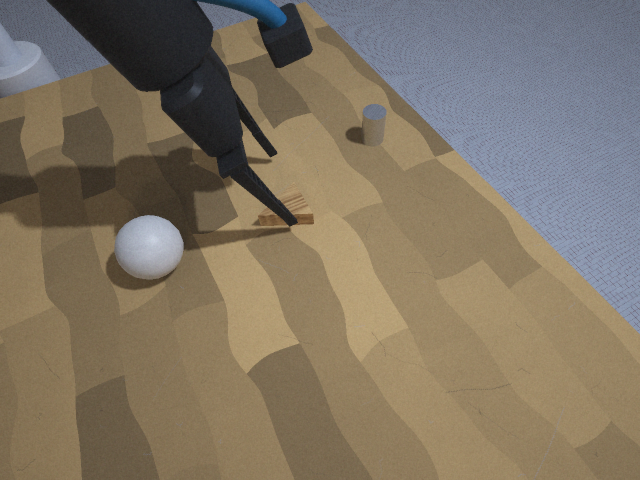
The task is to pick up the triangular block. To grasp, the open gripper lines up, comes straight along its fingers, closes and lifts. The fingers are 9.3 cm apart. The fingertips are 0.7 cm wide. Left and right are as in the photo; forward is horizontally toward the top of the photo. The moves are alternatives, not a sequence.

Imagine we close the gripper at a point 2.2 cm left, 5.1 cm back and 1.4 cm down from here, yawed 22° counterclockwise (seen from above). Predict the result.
A finger hits the table on the way in.

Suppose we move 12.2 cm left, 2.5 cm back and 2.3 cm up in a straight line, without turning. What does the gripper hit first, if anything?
The ball

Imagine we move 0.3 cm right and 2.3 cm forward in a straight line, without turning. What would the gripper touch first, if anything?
The triangular block

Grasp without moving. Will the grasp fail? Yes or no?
No

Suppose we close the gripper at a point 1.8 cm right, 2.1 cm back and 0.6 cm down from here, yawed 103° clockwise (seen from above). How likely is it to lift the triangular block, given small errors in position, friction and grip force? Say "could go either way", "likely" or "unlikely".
could go either way

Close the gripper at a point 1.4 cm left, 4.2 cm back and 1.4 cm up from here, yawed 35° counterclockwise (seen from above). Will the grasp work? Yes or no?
No

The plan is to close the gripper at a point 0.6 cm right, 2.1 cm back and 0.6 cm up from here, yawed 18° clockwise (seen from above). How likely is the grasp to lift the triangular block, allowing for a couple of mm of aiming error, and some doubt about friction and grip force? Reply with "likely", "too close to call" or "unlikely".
unlikely
